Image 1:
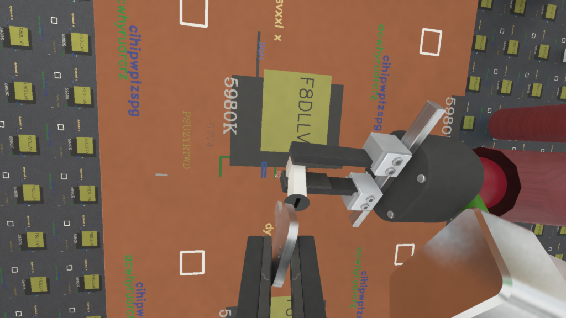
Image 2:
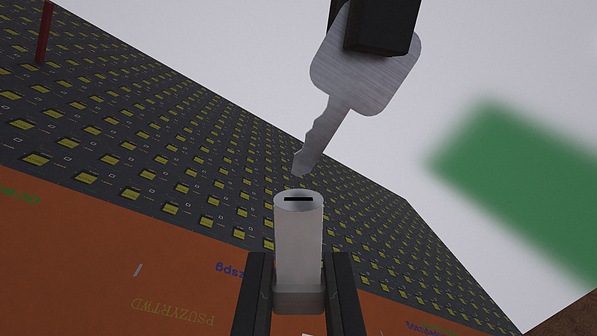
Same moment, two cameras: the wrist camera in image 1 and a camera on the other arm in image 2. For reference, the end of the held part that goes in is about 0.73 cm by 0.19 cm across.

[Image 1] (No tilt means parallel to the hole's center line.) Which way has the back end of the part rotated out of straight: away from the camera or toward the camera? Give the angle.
Toward the camera, 30°
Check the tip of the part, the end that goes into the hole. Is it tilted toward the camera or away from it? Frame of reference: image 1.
Away from it
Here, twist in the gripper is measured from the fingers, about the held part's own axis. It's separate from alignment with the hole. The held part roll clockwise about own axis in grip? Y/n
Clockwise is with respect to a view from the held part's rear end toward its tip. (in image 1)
Yes
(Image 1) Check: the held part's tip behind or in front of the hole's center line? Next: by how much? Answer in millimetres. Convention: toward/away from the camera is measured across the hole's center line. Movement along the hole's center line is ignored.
1.0 mm in front
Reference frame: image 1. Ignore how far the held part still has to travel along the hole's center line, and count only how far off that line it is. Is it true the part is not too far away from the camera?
Yes
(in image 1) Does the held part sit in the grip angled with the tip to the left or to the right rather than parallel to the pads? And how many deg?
4 deg left
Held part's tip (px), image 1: x=277, y=205
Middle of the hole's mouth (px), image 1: x=296, y=202
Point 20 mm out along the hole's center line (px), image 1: x=297, y=237
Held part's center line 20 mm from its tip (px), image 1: x=279, y=222
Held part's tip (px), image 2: x=294, y=173
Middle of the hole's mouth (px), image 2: x=298, y=199
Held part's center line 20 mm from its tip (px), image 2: x=330, y=114
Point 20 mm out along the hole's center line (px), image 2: x=298, y=123
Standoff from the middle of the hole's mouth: 3.4 mm
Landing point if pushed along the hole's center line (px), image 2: x=294, y=184
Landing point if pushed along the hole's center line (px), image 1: x=277, y=200
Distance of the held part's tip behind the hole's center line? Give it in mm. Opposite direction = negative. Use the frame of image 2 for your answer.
9.9
